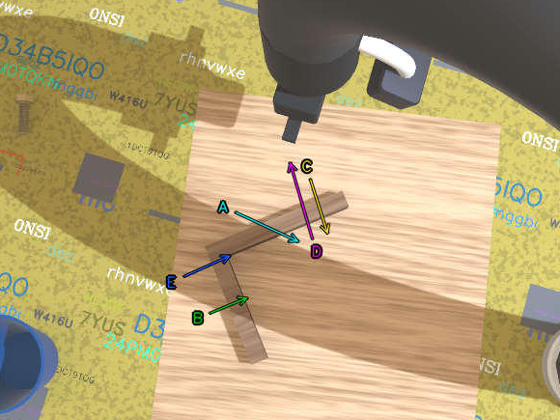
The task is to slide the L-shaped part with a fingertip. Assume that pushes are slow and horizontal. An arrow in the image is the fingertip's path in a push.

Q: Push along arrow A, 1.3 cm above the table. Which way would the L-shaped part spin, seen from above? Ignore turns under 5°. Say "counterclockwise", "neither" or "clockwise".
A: clockwise

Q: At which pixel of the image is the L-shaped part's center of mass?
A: (261, 261)

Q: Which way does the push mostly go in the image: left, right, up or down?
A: right

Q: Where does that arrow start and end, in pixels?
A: From (235, 212) to (297, 241)
